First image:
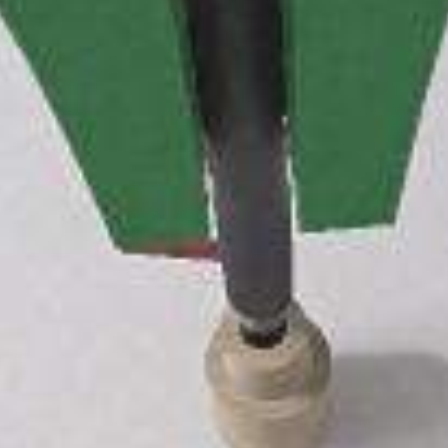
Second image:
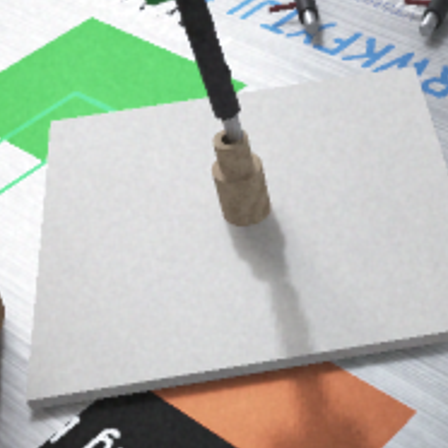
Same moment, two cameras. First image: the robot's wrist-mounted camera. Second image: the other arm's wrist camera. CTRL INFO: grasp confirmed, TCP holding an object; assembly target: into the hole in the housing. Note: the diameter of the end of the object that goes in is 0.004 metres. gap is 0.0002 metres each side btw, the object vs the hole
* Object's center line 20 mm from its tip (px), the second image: [210, 59]
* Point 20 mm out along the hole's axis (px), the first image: [250, 229]
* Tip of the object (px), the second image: [235, 135]

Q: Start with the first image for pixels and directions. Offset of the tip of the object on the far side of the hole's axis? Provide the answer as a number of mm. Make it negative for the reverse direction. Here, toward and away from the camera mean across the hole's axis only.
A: 1

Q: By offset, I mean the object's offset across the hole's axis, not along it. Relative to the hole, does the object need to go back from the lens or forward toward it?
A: Forward toward the lens, 1 mm.
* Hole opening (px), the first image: [263, 328]

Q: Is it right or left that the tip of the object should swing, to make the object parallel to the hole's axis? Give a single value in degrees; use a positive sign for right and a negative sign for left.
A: 1

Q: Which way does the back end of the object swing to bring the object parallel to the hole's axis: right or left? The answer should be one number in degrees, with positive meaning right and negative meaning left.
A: -1
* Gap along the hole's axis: 0 mm
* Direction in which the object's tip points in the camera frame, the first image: [0.08, 0.41, 0.91]
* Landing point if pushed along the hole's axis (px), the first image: [262, 315]
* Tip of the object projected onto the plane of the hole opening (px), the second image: [235, 137]

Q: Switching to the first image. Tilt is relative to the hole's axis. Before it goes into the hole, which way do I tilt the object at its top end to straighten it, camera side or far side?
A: Far side

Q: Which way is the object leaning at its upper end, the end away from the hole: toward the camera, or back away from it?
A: Toward the camera
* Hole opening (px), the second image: [230, 138]
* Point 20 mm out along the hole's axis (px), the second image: [211, 59]
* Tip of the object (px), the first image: [262, 313]

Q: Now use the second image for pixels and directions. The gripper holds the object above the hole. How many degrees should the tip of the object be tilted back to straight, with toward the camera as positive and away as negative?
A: +2°

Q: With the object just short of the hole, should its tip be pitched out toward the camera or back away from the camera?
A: Out toward the camera
